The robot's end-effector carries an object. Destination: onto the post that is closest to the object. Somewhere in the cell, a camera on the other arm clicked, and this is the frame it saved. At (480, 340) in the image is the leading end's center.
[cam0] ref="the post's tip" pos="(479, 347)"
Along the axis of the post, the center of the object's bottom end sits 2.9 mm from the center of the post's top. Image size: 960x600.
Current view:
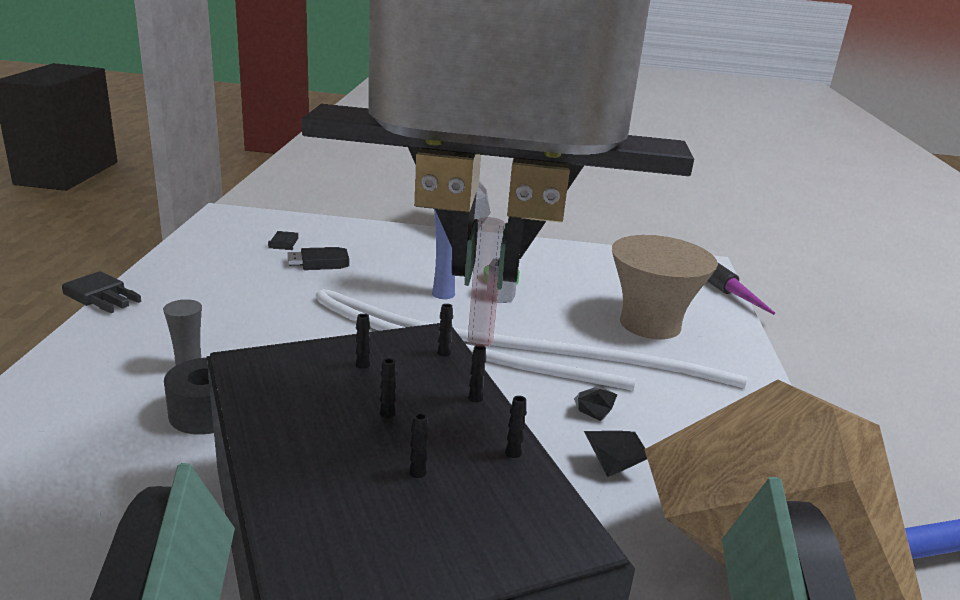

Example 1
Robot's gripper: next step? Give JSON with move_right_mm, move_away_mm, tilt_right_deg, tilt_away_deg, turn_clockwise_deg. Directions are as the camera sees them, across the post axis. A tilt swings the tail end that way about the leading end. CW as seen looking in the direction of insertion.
{"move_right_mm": 0.0, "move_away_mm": -0.1, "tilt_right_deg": 0, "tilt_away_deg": 0, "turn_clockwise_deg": 0}
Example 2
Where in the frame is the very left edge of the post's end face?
(473, 347)
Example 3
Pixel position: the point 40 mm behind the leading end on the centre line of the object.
(489, 235)
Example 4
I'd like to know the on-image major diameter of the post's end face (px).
12 px
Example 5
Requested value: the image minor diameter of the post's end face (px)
6 px
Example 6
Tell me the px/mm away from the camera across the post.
1.4
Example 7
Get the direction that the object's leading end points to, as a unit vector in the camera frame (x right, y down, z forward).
[-0.08, 0.89, 0.45]
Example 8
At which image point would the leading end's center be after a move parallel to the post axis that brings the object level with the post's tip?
(479, 347)
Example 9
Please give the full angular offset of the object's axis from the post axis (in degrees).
0°
